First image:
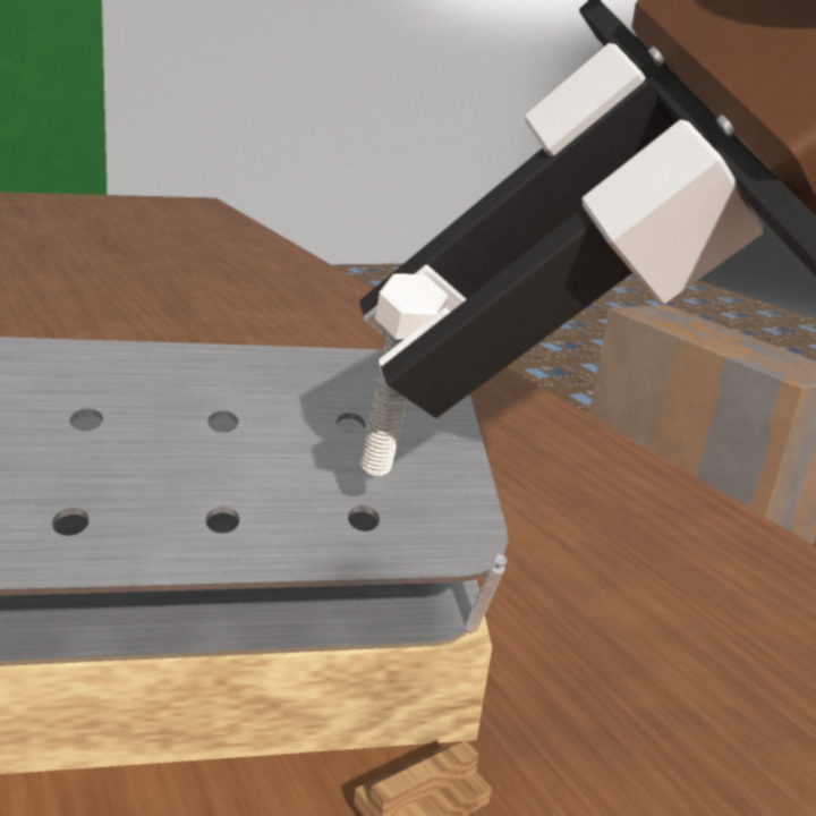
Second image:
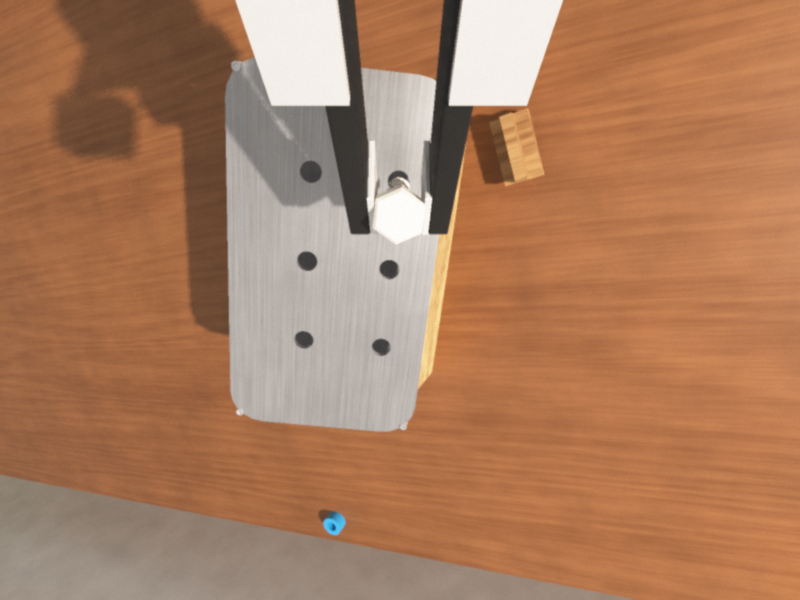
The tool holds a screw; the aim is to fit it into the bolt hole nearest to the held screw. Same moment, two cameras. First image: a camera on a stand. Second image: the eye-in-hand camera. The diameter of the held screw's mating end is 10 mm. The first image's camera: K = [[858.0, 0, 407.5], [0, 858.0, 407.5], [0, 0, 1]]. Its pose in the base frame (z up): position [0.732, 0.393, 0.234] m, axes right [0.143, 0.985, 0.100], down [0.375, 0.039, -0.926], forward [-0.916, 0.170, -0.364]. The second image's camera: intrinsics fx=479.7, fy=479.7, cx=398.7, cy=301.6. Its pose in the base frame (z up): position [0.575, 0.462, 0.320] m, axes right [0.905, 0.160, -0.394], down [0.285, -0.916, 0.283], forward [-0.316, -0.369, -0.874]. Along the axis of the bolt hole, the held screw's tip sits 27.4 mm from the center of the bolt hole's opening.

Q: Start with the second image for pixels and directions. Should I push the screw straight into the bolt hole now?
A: Yes. It's lined up and straight, so guide it straight in.
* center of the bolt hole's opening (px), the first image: (363, 518)
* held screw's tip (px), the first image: (376, 464)
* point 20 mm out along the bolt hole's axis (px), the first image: (372, 479)
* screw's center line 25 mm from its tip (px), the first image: (388, 408)
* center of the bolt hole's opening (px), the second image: (398, 181)
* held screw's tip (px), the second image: (398, 188)
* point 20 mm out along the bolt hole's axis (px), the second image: (398, 186)
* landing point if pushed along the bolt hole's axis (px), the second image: (398, 181)
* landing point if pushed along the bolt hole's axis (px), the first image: (364, 518)
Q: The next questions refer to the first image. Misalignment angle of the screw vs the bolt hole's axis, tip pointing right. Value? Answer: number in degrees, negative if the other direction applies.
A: 0.0
